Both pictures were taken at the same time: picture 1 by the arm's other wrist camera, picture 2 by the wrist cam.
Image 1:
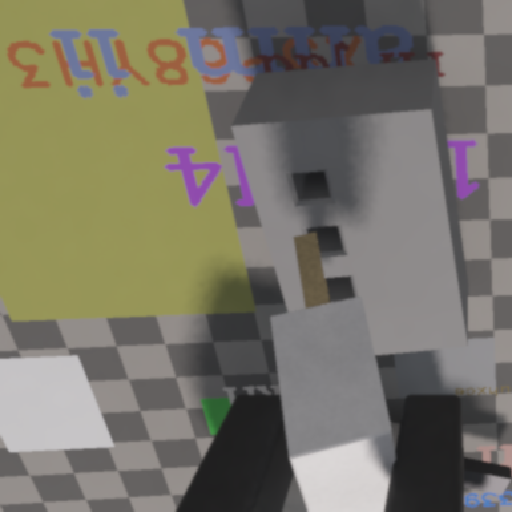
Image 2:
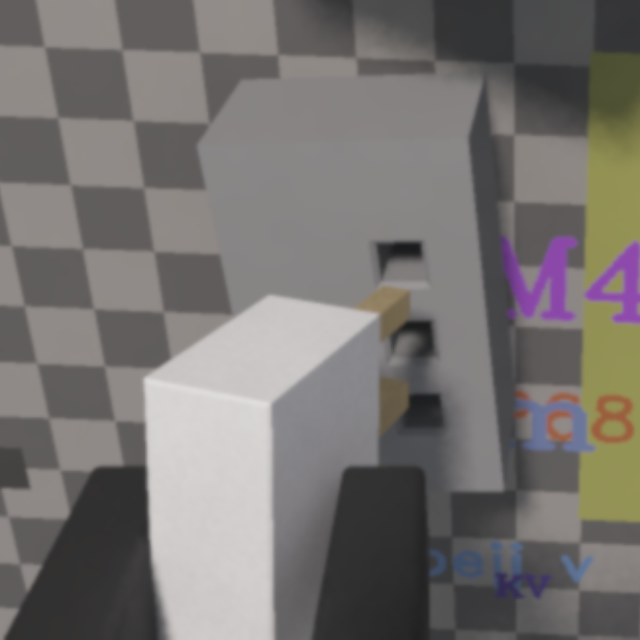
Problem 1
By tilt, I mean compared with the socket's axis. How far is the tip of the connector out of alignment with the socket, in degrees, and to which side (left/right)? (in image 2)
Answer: 17 degrees, right
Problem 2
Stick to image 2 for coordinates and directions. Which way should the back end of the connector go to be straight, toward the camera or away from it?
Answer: Away from the camera, by 8°.
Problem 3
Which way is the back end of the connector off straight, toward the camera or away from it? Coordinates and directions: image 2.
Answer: Toward the camera, by 8°.
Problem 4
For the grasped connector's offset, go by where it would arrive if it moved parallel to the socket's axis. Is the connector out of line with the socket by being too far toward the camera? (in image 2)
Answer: Yes
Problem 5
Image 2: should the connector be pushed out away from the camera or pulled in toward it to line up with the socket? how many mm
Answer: pushed out away from the camera, 1 mm
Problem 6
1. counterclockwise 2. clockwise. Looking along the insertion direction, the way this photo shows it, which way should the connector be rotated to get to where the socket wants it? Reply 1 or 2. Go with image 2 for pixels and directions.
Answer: 1
